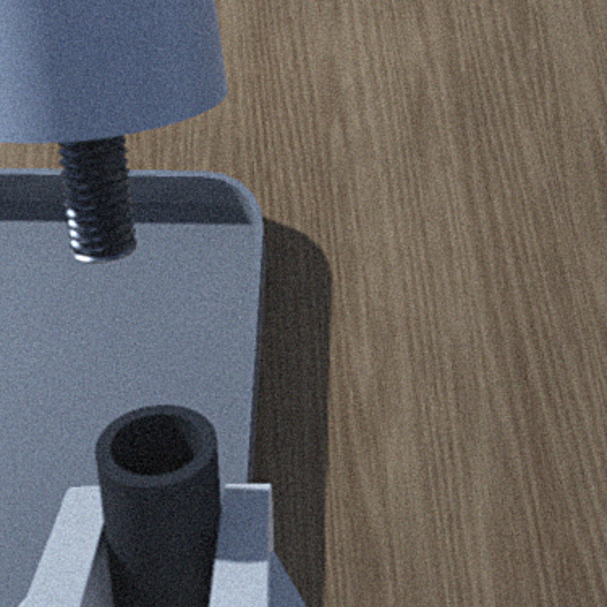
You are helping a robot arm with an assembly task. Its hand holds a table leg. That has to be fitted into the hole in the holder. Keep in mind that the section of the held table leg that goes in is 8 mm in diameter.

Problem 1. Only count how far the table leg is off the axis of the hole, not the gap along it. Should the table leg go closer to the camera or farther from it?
Closer
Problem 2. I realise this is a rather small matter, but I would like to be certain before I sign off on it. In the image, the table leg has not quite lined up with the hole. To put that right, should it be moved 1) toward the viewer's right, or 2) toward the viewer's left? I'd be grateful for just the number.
1
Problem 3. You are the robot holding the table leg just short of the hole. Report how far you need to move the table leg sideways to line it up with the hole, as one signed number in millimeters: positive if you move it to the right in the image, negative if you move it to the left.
+3.5 mm
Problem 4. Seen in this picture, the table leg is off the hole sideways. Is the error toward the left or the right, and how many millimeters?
Toward the left, 3.5 mm
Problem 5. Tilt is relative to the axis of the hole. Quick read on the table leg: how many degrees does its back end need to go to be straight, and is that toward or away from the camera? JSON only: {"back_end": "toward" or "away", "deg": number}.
{"back_end": "toward", "deg": 9}
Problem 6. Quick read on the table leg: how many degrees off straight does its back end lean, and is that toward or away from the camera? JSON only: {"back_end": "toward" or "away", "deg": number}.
{"back_end": "away", "deg": 9}
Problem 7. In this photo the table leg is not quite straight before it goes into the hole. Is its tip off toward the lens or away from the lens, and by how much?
Toward the lens, 9°
